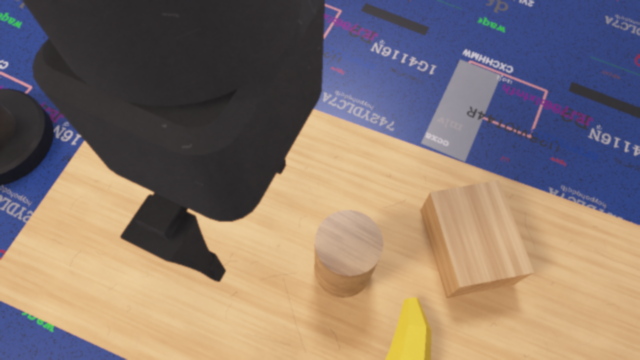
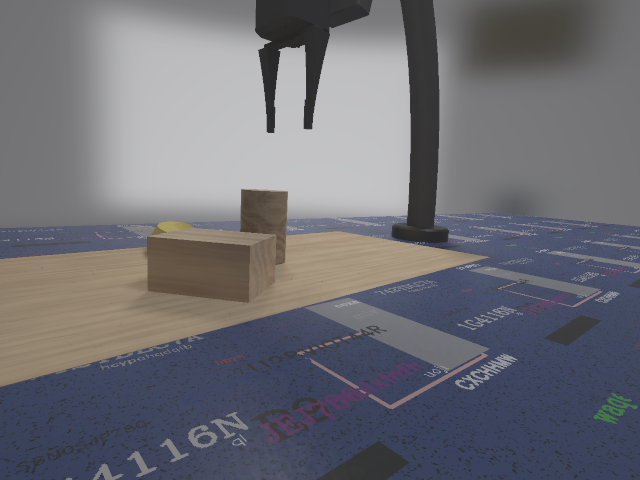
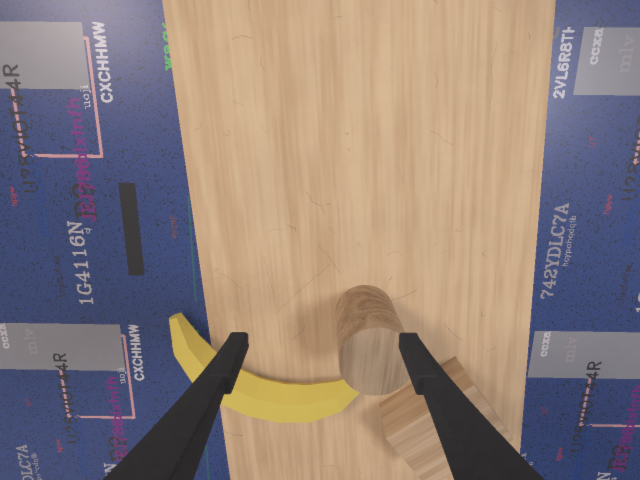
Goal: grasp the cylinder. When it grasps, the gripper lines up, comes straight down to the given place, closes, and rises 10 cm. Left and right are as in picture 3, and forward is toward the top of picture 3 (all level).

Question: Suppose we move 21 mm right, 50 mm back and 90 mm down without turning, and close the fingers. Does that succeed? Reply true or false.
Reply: false

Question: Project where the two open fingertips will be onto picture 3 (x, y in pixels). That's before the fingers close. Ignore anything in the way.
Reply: (309, 341) and (399, 342)

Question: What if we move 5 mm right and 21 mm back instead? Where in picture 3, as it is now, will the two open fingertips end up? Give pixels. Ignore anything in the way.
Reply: (263, 385) and (408, 385)

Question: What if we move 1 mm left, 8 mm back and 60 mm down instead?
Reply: (267, 300) and (374, 300)

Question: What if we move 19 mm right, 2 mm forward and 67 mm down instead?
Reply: (304, 279) and (409, 279)

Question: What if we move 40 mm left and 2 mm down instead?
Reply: (154, 336) and (301, 337)
